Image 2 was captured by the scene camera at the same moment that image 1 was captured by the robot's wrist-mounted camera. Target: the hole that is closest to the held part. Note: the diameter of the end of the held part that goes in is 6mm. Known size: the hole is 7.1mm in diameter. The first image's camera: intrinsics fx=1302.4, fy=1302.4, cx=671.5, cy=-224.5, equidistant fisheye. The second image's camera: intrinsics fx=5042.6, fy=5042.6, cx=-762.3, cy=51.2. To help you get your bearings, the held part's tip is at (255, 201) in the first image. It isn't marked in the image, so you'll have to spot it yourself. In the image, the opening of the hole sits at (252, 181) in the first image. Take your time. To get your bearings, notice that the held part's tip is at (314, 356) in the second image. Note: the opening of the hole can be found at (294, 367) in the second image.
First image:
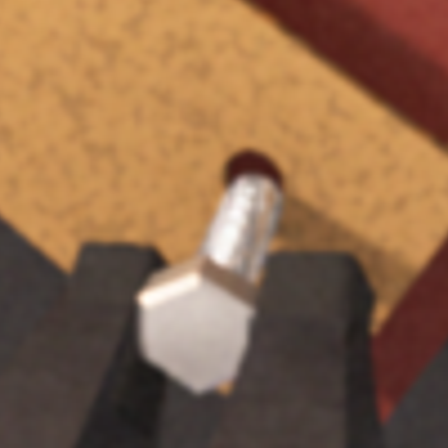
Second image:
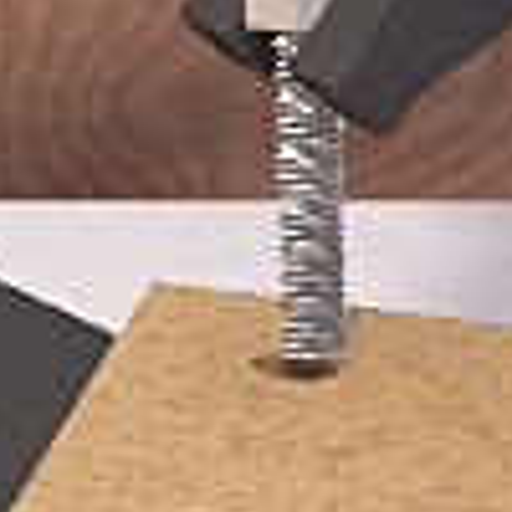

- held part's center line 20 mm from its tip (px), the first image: (222, 275)
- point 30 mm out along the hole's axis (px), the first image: (130, 289)
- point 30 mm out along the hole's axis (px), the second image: (321, 24)
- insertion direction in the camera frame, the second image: [-0.02, 0.96, 0.26]
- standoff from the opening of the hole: 1 mm
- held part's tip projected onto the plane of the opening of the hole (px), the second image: (313, 364)
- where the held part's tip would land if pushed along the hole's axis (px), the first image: (257, 199)
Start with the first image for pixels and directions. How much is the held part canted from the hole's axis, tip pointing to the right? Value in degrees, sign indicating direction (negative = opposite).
-11.8
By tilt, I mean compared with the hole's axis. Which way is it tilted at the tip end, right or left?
left
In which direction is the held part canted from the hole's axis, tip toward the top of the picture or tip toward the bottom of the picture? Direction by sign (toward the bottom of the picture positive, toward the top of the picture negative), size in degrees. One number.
-0.1
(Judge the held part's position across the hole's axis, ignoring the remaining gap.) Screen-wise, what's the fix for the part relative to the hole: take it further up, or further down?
Take it further up on the screen.
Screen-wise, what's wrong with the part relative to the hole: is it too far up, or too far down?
It's too far down on the screen.
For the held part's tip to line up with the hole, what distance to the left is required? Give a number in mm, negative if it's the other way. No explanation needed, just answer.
0
